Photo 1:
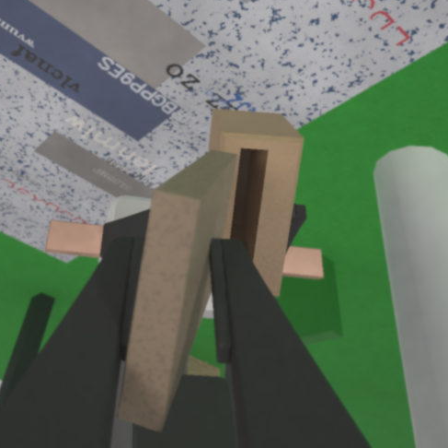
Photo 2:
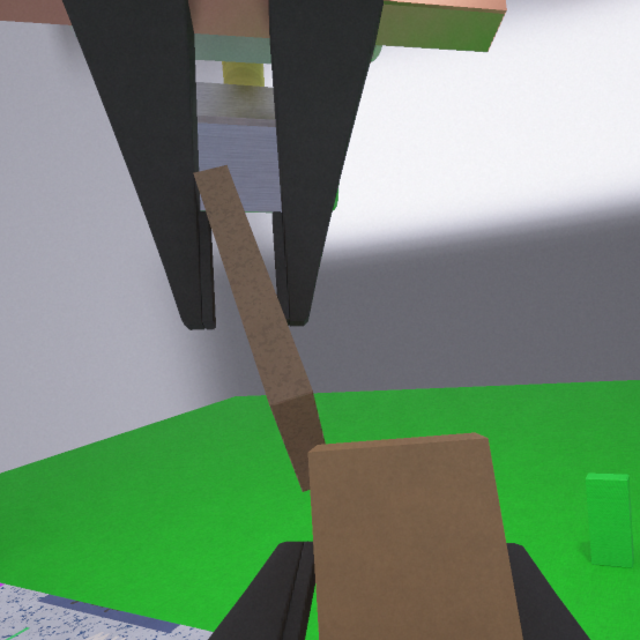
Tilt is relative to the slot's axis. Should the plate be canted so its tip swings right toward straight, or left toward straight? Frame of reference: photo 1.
Left
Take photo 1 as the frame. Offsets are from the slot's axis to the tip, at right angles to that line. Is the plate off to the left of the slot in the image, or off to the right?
It's off to the left.
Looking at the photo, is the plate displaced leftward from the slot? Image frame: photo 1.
Yes
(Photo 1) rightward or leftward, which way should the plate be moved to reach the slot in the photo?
rightward
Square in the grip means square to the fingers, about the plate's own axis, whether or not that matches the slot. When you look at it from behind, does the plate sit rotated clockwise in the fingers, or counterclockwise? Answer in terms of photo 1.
clockwise
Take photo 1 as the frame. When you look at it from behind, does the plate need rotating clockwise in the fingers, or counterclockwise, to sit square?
counterclockwise
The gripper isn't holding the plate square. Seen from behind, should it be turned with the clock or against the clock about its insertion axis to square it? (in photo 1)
It should be turned against the clock.
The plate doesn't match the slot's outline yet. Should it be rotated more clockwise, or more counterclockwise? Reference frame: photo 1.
It should be rotated more counterclockwise.
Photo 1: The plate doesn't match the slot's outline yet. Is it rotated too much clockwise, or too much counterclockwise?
It's rotated too much clockwise.
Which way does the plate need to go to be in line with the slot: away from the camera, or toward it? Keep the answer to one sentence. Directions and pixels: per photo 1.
It needs to go away from the camera.
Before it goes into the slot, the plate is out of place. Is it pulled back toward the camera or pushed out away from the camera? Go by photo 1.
Pulled back
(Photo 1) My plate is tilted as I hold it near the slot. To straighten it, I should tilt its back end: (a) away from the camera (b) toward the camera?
a
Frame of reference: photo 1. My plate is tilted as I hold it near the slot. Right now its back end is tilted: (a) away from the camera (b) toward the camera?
b
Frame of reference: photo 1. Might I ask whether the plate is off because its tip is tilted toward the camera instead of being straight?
No
